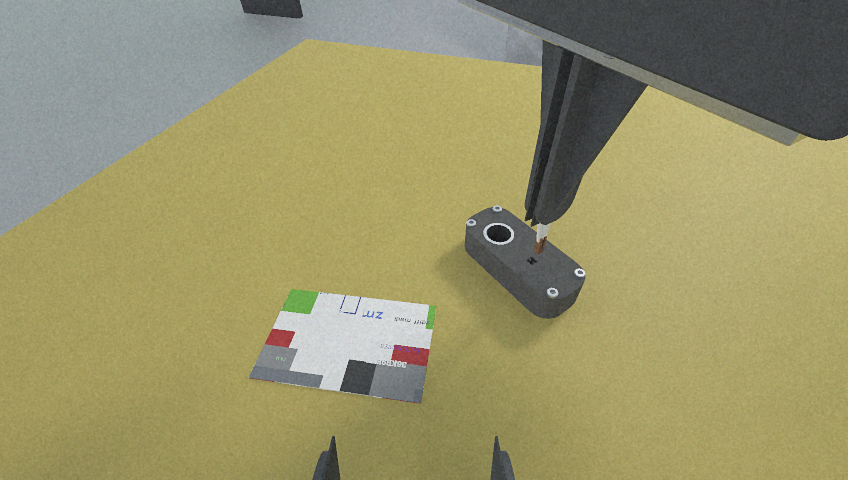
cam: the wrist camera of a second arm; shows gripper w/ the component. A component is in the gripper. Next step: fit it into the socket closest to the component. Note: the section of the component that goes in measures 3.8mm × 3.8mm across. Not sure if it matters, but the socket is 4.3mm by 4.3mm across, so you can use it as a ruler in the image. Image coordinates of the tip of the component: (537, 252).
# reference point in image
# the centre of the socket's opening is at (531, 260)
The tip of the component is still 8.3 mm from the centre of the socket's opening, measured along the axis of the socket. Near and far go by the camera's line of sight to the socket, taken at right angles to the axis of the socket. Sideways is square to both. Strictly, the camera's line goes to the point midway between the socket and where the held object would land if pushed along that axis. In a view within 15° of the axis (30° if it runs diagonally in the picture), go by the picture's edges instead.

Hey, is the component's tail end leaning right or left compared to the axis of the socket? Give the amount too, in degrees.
2° left
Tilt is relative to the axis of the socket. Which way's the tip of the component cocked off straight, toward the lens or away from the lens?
Away
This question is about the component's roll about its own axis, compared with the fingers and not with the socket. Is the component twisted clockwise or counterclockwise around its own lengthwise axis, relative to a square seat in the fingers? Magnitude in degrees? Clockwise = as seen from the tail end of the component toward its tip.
Can't tell exactly from this view: probably between 10° clockwise and 36° counterclockwise. A closer look or another angle would help.
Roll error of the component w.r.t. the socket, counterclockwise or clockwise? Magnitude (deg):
Unclear from this view: somewhere between 15° clockwise and 31° counterclockwise. A closer look or another angle would help.
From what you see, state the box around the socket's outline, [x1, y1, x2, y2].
[526, 256, 536, 264]
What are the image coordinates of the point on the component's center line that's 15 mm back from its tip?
(542, 233)
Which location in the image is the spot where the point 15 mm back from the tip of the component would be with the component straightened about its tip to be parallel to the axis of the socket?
(543, 232)
